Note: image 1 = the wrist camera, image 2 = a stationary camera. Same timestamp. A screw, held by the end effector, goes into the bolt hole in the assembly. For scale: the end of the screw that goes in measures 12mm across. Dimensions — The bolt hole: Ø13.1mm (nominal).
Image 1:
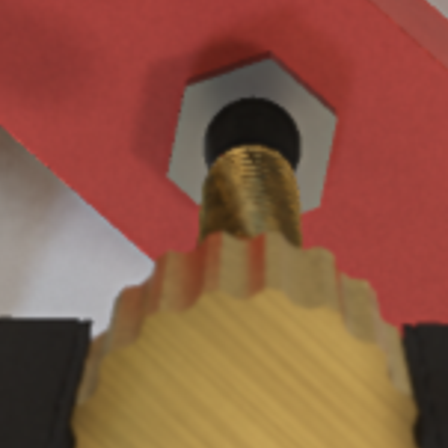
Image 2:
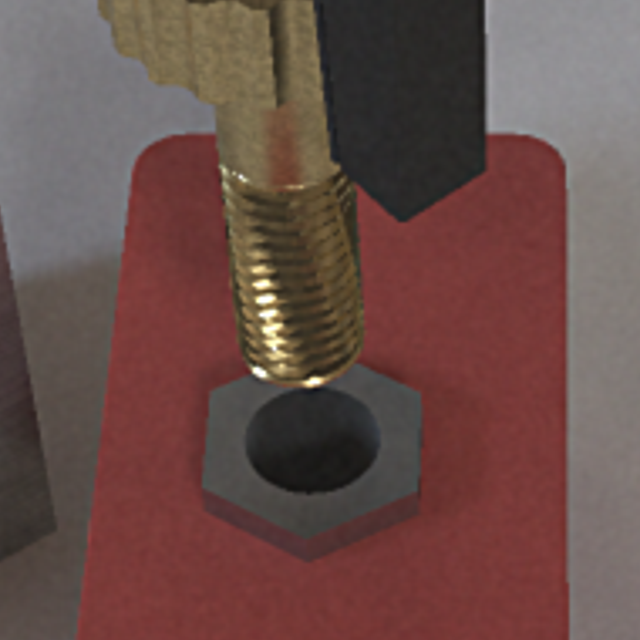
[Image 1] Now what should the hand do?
It's lined up and straight, so push it straight in.
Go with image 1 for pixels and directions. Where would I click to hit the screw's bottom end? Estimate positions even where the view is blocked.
(250, 192)
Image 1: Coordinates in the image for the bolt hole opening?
(252, 147)
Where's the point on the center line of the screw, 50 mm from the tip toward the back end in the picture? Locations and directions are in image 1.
(246, 425)
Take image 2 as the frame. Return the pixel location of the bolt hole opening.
(312, 439)
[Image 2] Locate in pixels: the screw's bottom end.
(301, 342)
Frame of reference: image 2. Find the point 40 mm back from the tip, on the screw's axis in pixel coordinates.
(275, 33)
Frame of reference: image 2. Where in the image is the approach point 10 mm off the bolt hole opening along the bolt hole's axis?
(306, 373)
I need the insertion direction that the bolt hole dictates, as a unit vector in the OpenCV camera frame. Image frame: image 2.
[0.10, 0.68, 0.73]
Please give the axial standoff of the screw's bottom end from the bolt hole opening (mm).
15 mm
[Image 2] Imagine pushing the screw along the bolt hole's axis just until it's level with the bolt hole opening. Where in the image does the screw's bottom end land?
(309, 440)
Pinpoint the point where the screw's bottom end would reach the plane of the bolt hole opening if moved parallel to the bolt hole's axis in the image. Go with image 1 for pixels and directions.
(251, 149)
